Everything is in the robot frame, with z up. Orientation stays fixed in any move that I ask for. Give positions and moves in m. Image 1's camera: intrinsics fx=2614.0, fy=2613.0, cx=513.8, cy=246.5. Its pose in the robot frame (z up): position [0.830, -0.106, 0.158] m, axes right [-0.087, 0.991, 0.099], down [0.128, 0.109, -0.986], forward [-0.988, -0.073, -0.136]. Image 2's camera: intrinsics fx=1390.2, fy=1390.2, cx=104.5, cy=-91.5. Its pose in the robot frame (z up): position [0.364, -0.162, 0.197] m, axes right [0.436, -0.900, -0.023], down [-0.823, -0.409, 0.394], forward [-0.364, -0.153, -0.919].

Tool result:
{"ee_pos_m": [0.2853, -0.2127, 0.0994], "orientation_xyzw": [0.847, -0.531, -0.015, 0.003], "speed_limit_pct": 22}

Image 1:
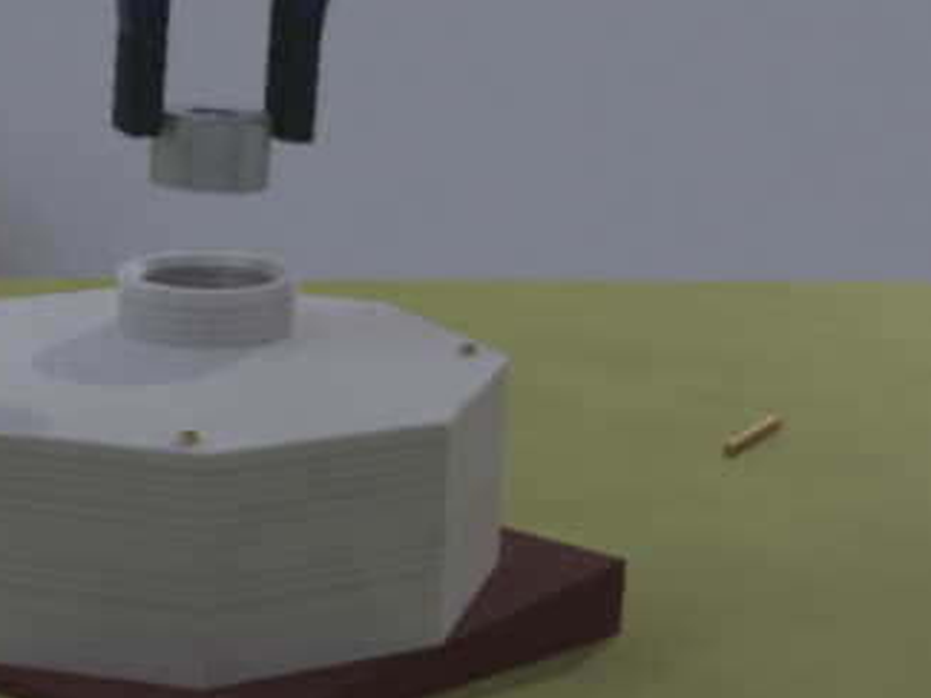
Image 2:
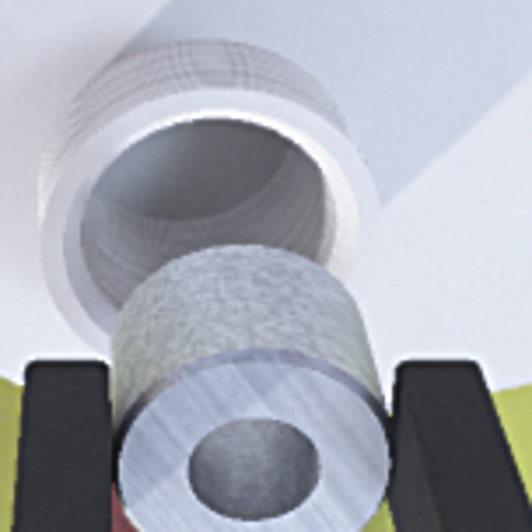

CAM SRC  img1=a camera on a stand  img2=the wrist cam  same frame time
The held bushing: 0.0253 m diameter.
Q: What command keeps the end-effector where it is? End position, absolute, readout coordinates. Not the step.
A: [0.2853, -0.2127, 0.0994]
